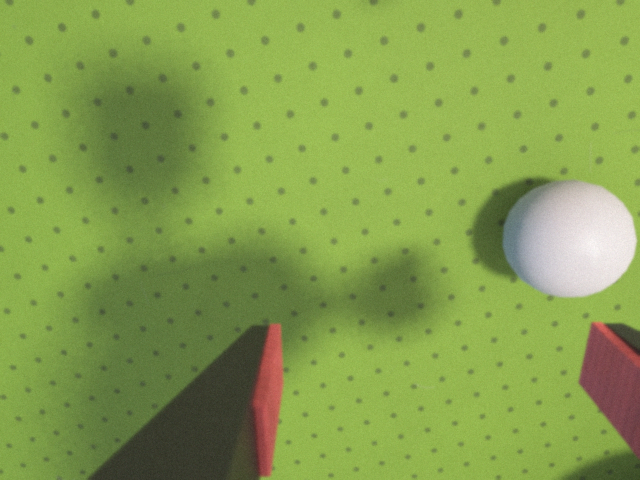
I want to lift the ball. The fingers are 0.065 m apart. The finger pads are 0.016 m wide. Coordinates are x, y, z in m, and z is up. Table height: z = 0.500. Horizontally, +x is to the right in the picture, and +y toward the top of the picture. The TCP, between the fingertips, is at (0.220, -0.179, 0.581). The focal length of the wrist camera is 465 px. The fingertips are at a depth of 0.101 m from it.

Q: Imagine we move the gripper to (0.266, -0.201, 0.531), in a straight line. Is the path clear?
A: Yes
